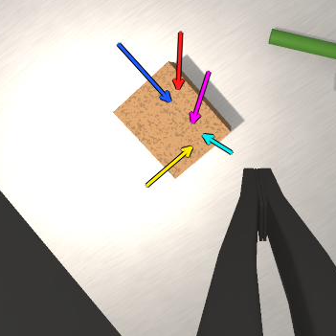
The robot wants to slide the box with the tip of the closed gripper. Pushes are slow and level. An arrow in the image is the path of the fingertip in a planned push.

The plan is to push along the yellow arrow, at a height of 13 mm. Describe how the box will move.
It slides, and turns counterclockwise by about 25° (seen from above).
